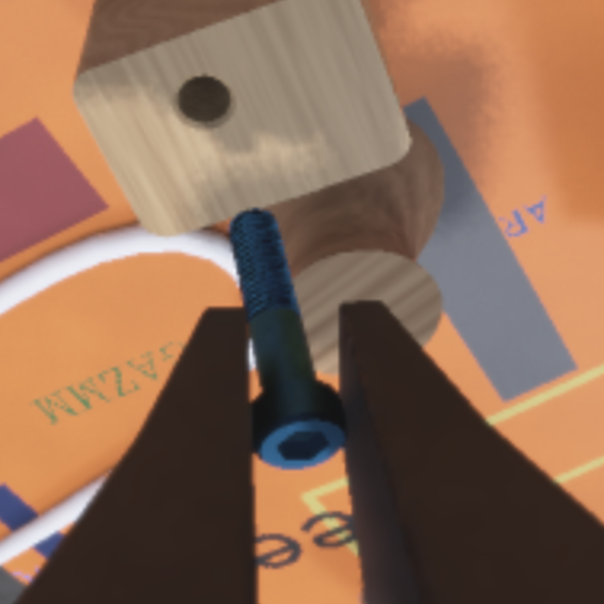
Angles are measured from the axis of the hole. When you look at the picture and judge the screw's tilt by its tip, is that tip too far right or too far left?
The tip is too far left.
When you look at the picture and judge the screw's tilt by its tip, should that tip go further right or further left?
The tip should go further right.
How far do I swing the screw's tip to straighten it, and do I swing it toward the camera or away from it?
6°, away from the camera
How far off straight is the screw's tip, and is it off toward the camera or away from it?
6°, toward the camera
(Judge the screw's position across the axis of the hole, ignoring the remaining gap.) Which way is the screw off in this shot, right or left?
It's off to the right.
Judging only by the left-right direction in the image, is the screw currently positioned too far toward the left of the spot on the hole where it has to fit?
No
